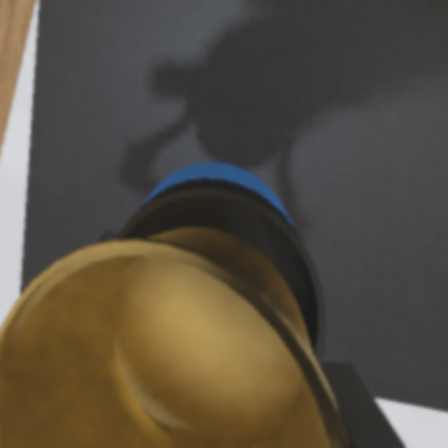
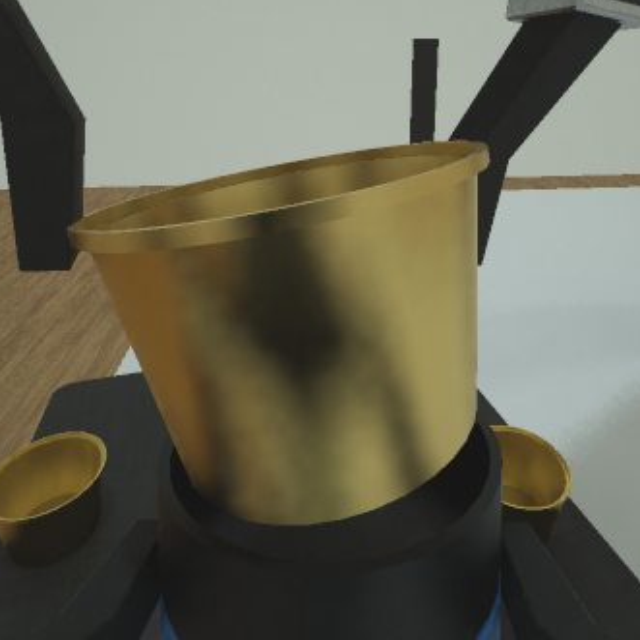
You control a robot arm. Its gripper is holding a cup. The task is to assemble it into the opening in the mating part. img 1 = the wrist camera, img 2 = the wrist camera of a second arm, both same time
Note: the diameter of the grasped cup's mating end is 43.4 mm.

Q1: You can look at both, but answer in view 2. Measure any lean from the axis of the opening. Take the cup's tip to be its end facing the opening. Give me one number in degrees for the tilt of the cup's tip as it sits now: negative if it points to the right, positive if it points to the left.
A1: -10°

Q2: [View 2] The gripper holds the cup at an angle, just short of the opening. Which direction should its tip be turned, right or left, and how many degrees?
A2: Left, 10 degrees
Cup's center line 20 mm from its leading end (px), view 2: (307, 282)
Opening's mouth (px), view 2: (331, 434)
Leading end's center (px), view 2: (331, 406)
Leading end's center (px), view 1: (202, 335)
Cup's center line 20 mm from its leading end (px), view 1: (175, 389)
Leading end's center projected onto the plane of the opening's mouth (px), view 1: (204, 321)

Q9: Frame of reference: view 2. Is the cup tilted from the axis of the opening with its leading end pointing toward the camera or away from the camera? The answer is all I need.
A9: Away
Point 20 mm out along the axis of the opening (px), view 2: (331, 311)

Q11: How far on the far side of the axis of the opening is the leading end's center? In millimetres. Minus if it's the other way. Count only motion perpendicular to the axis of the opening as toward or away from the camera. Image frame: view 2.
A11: -3.1

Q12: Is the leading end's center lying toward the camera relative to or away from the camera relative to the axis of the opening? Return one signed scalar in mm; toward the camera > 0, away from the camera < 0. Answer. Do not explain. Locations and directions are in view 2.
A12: 3.1

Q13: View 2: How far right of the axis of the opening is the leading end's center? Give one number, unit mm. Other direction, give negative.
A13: 0.0

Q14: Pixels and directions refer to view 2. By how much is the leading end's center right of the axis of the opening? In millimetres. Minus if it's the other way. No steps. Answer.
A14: 0.0
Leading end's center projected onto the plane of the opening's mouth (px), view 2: (332, 445)
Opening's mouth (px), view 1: (208, 307)

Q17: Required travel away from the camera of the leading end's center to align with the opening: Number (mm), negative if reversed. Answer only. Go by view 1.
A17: -3.0

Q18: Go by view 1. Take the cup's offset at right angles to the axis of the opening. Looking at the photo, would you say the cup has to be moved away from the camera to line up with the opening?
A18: No
